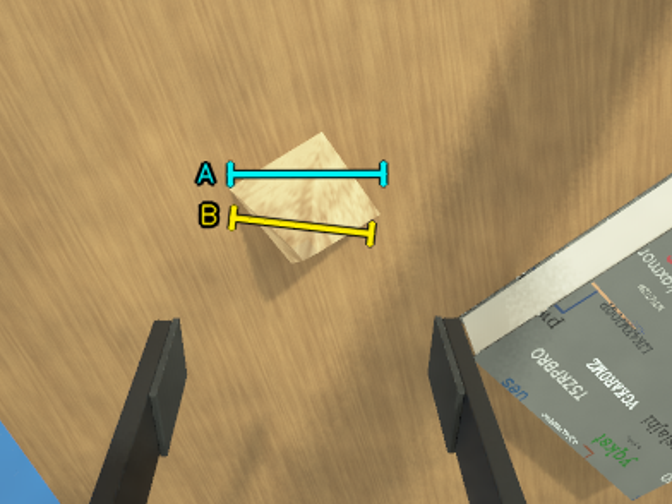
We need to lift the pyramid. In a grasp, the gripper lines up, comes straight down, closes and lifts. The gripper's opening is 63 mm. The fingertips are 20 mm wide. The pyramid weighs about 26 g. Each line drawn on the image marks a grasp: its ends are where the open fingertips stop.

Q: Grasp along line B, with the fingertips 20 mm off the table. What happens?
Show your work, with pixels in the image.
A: Open fingertips: [232, 217] and [371, 233]
Way in: clear.
The fingers overlap it by 20 mm from their tips.
They meet a corner or a slope.
That's too steep for friction to hold.
Answer: It slips out of the fingers as they lift.
